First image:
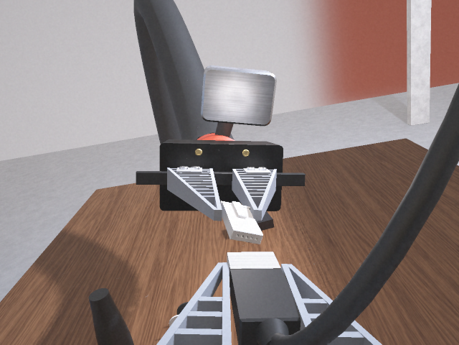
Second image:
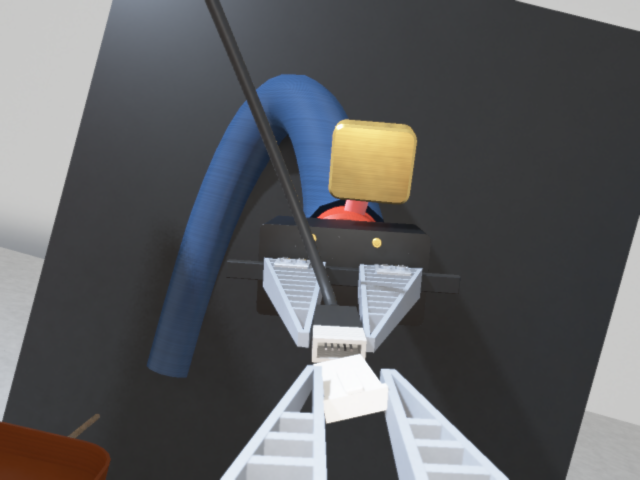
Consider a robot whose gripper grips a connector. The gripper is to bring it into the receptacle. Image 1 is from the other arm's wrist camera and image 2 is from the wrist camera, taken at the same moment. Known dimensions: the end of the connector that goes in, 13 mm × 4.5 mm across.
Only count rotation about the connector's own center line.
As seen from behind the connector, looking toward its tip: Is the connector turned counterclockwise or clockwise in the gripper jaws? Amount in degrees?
Counterclockwise, 14 deg
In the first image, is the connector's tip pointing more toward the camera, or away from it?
Toward
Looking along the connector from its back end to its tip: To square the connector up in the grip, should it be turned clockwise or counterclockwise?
Clockwise
